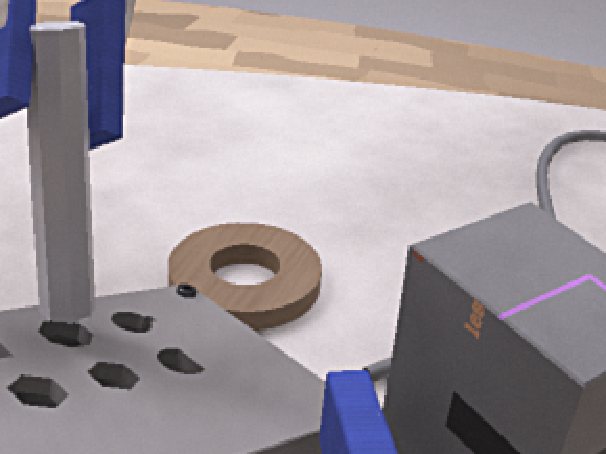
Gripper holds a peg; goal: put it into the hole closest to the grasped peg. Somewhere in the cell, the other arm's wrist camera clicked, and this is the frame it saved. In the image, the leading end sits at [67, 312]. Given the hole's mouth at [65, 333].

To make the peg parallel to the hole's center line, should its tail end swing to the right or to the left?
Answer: right
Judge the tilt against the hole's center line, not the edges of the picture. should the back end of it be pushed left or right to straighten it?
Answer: right
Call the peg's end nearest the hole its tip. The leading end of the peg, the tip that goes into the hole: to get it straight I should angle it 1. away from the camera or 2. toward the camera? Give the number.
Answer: 1
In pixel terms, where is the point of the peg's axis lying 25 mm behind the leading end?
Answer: [62, 215]
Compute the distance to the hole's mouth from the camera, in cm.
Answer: 23.2 cm
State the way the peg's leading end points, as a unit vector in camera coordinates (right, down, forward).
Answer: [0.02, 0.93, 0.37]
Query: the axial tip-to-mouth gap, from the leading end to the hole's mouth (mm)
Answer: 5.9
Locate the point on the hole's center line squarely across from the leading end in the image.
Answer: [70, 312]
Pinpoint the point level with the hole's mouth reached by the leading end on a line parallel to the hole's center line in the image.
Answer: [63, 333]
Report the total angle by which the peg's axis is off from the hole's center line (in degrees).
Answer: 14
